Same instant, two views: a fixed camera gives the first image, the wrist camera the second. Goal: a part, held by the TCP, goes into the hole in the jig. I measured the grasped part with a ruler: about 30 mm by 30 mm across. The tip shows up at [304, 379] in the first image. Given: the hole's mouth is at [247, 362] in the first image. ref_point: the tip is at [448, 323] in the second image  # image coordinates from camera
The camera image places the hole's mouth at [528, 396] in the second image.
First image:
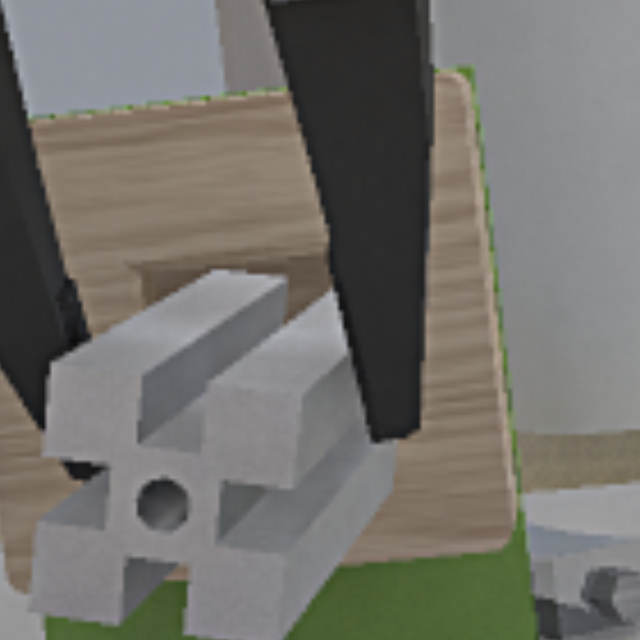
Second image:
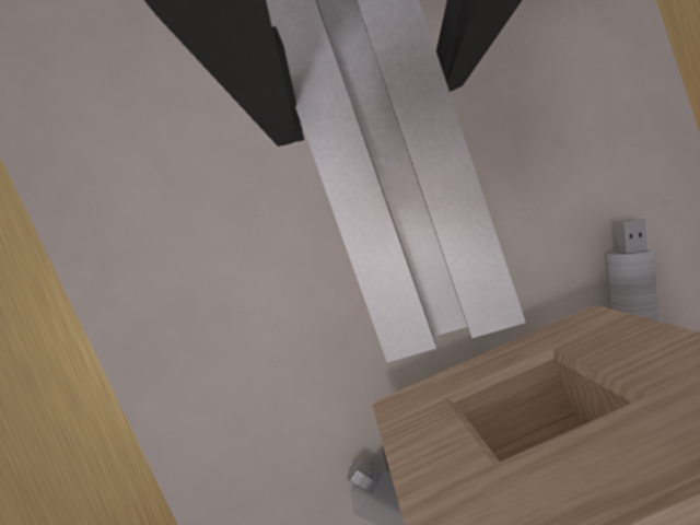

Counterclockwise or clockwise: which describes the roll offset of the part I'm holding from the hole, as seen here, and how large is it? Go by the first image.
Clockwise, 12.6°.
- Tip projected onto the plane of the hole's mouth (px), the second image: [484, 413]

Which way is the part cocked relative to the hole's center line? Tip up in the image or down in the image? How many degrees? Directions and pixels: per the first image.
Up, 1.3 deg

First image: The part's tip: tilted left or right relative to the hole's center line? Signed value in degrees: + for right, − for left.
3.1
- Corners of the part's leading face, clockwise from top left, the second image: [393, 324], [496, 293], [525, 322], [387, 362]
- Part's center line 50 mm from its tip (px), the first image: [244, 432]
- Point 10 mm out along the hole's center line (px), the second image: [514, 360]

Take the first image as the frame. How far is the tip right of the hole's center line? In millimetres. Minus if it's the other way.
11.8
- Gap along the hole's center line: 25.1 mm
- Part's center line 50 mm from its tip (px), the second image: [381, 129]
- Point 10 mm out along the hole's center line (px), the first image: [239, 369]

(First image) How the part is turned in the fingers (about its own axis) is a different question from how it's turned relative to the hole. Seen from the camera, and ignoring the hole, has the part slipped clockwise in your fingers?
Yes
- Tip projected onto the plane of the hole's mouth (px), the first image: [320, 360]

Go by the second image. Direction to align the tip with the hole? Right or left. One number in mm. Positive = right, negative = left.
11.6

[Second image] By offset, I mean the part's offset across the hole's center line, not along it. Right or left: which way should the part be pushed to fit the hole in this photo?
It should be pushed to the right.
